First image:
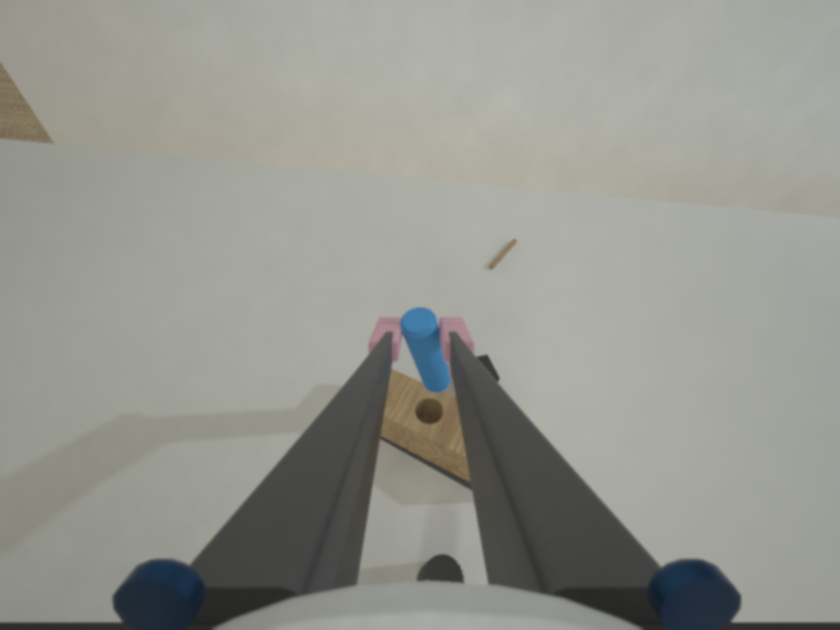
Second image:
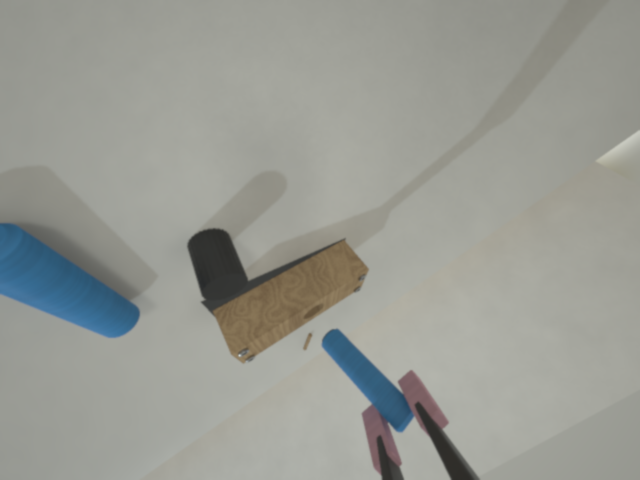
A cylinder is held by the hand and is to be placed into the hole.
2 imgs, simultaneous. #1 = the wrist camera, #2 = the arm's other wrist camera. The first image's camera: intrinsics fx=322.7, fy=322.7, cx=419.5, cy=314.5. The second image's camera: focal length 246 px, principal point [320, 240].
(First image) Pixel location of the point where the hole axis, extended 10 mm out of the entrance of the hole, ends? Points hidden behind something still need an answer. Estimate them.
[430, 401]

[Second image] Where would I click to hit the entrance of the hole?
[314, 311]

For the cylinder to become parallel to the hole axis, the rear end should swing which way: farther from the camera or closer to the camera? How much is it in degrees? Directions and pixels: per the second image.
13.1 degrees farther

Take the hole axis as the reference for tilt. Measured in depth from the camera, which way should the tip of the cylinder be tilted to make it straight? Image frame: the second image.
Toward the camera

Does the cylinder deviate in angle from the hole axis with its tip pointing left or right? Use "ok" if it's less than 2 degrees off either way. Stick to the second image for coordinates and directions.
left

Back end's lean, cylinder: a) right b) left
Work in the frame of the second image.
a

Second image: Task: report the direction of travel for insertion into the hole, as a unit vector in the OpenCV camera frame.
[-0.55, -0.70, 0.46]

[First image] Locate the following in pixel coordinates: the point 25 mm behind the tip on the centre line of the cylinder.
[430, 361]

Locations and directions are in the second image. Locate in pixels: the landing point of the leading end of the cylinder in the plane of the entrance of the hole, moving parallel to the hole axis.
[315, 315]

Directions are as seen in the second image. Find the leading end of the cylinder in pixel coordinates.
[328, 336]

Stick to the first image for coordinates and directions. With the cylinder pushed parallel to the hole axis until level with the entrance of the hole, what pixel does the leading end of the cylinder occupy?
[434, 396]

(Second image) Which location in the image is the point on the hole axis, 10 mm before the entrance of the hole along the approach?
[322, 324]

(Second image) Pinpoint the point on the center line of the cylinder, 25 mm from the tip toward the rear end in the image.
[356, 365]

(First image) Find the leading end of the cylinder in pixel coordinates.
[437, 380]

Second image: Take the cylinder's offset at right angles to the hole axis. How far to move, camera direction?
10.2 mm toward the camera.

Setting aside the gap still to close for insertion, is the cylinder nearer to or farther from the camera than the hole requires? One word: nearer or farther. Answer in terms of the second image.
farther

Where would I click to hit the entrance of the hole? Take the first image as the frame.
[429, 410]

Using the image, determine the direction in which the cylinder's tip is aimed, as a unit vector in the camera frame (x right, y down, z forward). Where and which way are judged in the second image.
[-0.64, -0.47, 0.60]

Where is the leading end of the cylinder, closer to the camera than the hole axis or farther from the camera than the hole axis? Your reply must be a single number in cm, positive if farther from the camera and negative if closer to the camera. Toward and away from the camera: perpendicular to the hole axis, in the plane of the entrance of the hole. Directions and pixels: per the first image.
1.01

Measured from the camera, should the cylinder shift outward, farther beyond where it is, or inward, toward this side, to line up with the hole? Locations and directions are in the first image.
Inward

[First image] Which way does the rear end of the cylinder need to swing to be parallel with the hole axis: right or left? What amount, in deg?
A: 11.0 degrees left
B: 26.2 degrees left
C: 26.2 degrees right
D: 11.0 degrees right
D

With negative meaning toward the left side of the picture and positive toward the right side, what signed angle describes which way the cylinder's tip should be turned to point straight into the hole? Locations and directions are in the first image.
-11.0°
